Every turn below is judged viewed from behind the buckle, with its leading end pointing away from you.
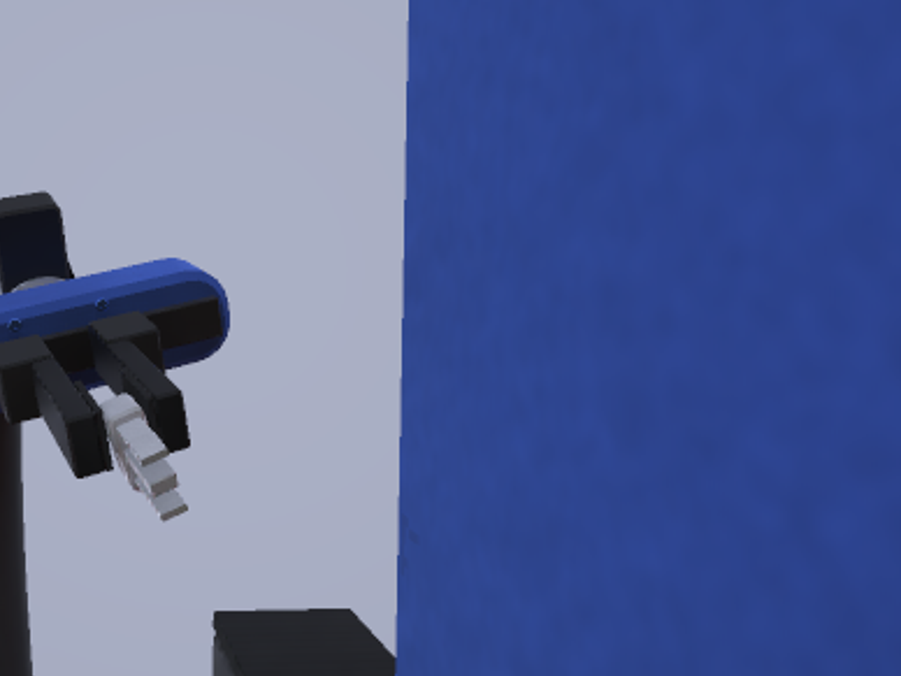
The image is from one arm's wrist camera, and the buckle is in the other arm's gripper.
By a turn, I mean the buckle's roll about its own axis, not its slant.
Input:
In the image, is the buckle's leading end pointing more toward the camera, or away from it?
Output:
Toward
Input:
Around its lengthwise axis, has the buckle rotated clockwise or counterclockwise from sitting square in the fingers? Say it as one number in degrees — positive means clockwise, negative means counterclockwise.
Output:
9
